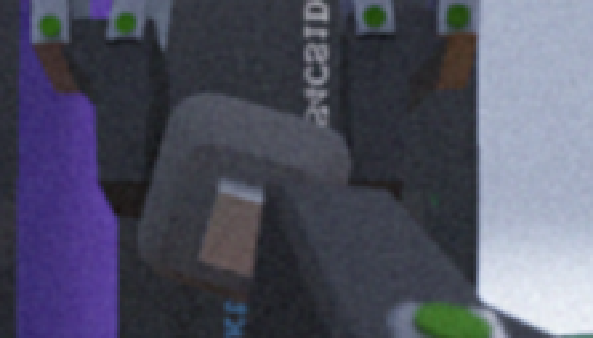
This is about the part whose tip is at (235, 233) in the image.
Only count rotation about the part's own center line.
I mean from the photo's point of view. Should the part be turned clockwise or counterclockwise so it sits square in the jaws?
Counterclockwise

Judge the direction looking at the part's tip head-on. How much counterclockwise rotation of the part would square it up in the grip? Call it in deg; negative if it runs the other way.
17

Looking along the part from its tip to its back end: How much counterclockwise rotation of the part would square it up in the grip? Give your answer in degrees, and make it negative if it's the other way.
17

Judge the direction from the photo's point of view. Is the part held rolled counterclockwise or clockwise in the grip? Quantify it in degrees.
17° clockwise
